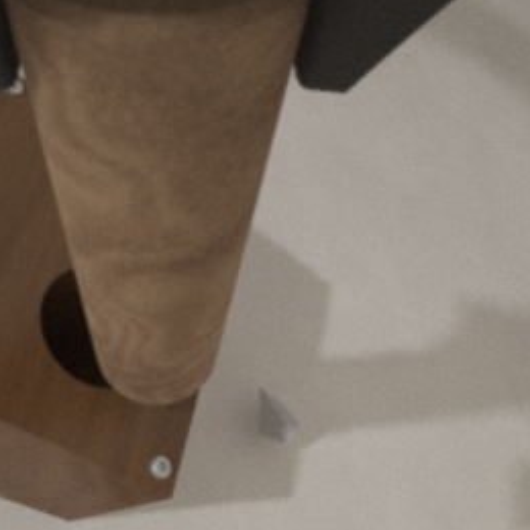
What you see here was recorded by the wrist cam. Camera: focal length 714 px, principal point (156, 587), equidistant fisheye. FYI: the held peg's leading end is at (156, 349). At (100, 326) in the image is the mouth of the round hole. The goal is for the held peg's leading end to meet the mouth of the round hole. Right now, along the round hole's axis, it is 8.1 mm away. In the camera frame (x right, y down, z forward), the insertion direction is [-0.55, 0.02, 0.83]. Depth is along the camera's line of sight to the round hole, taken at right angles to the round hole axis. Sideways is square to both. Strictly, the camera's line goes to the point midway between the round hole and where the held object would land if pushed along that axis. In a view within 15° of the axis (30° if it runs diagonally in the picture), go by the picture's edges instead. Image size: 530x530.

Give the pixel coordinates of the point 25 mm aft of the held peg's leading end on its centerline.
(156, 307)

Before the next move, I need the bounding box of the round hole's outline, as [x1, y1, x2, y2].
[39, 266, 155, 388]

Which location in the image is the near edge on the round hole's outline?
(51, 354)

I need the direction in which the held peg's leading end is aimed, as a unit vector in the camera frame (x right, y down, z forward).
[0.00, 0.00, 1.00]

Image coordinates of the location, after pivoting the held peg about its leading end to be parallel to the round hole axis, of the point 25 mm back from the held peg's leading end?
(227, 313)

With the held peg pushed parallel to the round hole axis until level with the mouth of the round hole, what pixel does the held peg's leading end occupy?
(137, 359)

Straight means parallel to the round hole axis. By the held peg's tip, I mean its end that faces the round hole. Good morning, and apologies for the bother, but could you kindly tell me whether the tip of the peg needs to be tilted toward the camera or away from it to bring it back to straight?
Toward

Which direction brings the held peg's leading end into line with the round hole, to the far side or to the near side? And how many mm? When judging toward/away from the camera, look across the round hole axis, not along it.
4.3 mm to the near side

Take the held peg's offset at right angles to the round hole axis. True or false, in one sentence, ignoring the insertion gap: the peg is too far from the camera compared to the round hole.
True, it is too far from the camera.

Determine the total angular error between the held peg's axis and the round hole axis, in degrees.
34
